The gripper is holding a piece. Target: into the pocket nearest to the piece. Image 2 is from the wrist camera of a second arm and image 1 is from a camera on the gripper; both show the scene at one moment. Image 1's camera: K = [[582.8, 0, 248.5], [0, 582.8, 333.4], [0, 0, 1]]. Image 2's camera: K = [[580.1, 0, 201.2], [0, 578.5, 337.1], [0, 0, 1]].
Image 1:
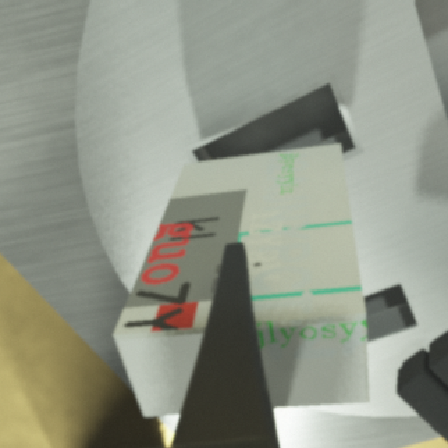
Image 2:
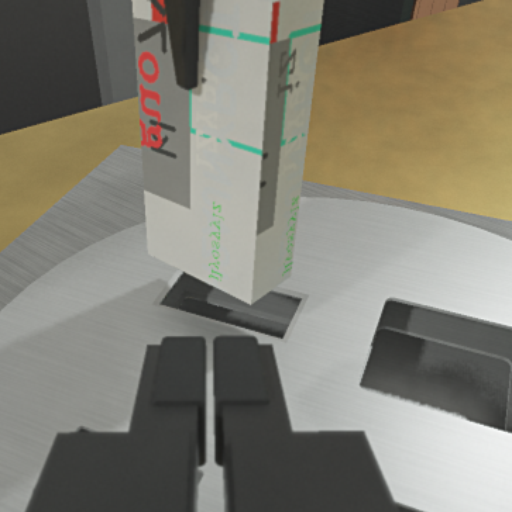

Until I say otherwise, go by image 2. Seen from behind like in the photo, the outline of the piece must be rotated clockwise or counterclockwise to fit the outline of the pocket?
counterclockwise
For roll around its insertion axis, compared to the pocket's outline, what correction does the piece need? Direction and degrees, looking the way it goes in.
Counterclockwise 18°
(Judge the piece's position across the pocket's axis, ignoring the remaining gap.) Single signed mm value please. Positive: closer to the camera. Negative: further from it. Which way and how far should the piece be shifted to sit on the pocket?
-1
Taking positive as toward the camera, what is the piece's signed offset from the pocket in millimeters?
+1 mm
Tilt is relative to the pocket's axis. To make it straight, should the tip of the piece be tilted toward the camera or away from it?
The tip should be tilted 6° away from the camera.
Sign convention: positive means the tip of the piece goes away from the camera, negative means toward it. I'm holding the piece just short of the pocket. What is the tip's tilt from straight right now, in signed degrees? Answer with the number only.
-6
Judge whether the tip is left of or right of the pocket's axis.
Left
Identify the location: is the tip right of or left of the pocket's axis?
Left
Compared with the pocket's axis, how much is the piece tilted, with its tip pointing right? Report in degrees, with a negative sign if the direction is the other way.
-1
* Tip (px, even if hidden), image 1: [266, 187]
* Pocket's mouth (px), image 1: [273, 150]
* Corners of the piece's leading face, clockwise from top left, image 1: [187, 165], [337, 145], [342, 209], [201, 225]
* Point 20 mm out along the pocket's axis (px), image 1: [275, 180]
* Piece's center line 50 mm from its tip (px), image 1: [256, 272]
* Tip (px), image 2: [217, 266]
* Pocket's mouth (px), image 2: [230, 299]
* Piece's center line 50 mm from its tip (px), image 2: [220, 123]
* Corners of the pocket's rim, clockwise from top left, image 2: [185, 266], [302, 296], [282, 337], [158, 302]
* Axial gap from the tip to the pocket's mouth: 16 mm
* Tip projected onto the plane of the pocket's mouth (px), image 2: [217, 301]
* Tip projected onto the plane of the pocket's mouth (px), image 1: [265, 163]
